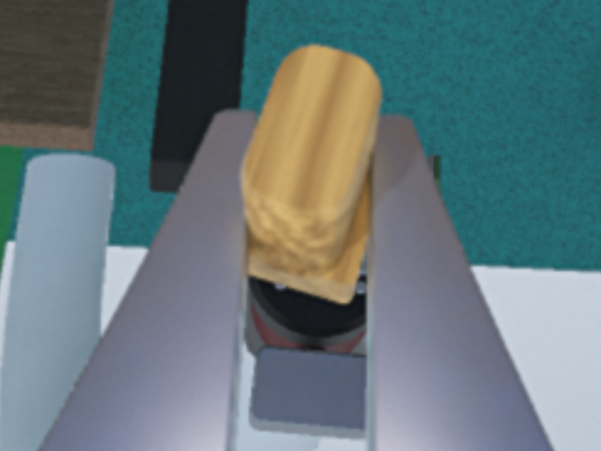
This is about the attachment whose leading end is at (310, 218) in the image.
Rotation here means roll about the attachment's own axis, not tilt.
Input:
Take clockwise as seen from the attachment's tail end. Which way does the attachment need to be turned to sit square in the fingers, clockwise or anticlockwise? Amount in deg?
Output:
anticlockwise, 15.4°
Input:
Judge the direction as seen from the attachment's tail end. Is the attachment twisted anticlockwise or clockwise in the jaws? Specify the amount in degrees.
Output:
clockwise, 15.4°
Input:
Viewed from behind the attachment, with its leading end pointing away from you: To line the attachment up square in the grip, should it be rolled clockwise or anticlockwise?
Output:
anticlockwise
